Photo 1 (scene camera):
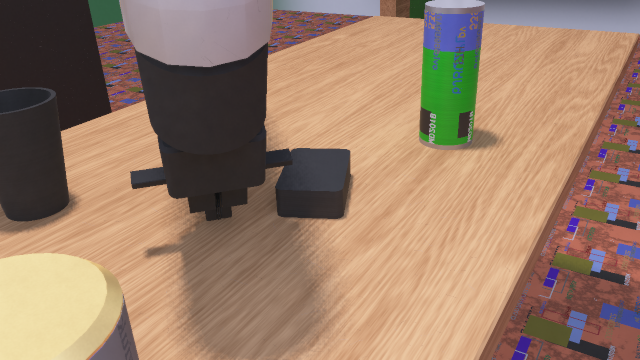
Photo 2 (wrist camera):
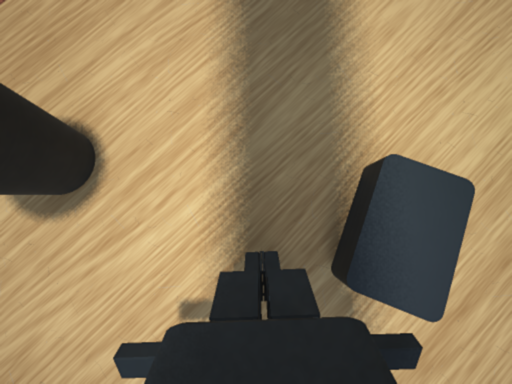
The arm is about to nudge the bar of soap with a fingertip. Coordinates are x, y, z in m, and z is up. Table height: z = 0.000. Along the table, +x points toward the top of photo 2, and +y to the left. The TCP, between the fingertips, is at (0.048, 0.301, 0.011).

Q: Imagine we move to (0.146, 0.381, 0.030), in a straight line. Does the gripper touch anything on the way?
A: Yes
